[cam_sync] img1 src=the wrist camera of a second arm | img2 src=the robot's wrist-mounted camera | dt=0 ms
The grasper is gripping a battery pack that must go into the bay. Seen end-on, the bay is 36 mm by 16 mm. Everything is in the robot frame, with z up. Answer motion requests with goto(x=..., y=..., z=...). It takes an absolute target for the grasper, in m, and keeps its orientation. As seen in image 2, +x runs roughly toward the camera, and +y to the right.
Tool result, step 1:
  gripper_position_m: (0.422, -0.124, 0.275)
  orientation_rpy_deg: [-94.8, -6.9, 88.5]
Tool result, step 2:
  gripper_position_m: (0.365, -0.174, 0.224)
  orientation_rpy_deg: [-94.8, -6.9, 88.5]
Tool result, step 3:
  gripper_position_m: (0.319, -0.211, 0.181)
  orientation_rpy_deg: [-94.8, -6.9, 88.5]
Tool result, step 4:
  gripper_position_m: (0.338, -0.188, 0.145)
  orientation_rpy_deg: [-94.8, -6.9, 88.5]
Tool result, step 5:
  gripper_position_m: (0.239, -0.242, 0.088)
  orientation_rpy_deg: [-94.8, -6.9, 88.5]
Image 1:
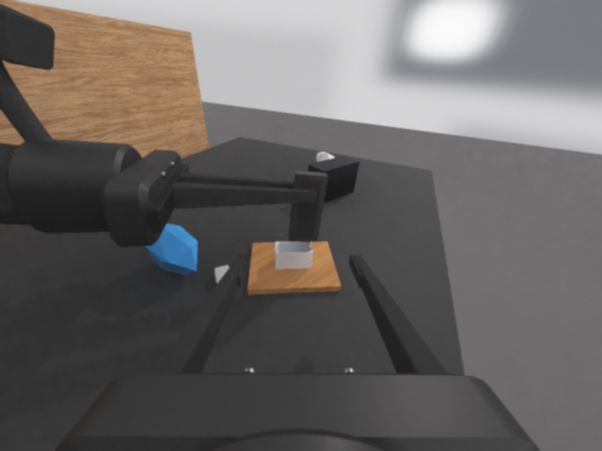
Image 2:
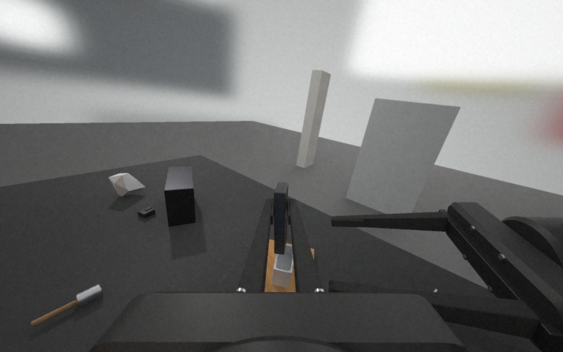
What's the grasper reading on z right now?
0.088
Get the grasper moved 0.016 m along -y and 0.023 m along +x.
goto(x=0.262, y=-0.258, z=0.088)
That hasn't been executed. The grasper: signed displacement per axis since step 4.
(-0.099, -0.054, -0.057)
